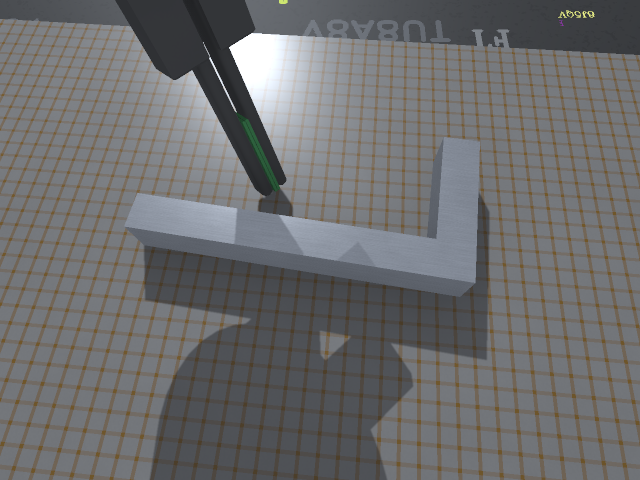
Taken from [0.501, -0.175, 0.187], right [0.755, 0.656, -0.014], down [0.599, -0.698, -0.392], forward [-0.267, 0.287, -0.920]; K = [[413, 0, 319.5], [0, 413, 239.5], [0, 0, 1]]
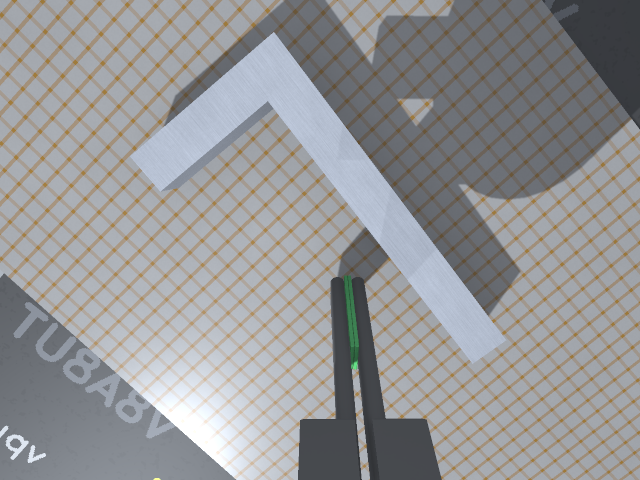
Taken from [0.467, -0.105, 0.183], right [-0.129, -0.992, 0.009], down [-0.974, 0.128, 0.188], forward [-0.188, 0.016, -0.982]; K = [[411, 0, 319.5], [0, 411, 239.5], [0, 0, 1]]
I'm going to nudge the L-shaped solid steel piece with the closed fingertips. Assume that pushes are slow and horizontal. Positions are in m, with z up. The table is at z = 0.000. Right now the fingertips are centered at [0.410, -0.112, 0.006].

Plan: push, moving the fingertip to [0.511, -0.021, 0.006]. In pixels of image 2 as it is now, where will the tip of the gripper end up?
[96, 79]

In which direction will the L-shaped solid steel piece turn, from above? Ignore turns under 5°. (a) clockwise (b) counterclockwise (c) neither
a
